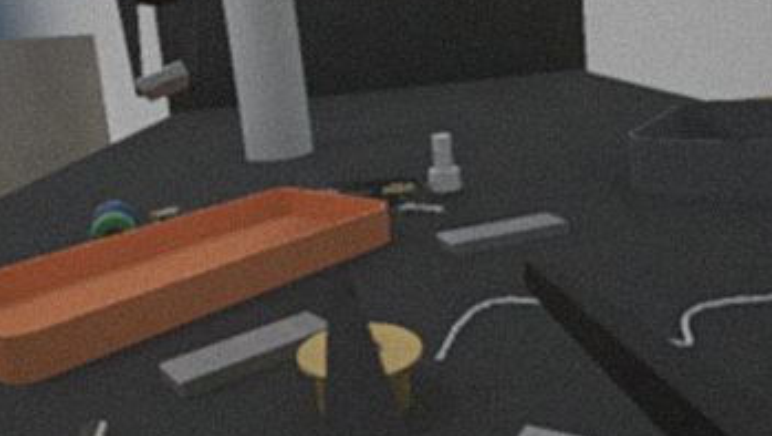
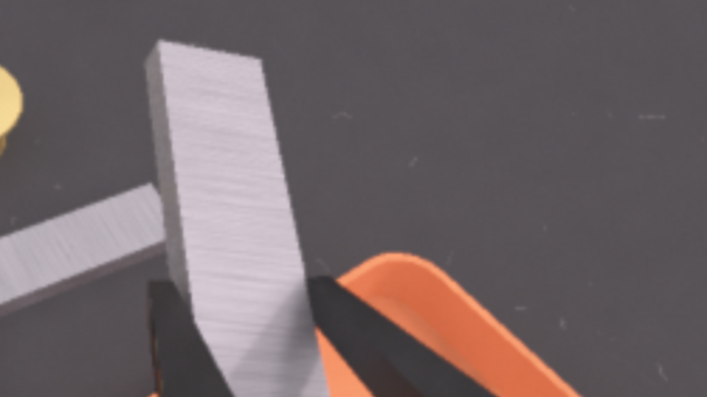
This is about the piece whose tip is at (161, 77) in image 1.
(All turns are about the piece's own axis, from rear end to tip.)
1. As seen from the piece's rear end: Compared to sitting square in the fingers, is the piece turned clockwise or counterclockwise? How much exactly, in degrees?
clockwise, 16°

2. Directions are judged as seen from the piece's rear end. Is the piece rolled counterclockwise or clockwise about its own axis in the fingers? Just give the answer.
clockwise

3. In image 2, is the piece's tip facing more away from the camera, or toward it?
away

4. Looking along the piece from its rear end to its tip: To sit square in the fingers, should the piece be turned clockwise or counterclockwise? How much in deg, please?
counterclockwise, 16°

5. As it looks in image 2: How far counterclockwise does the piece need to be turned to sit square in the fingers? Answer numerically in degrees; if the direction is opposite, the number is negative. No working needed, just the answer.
16
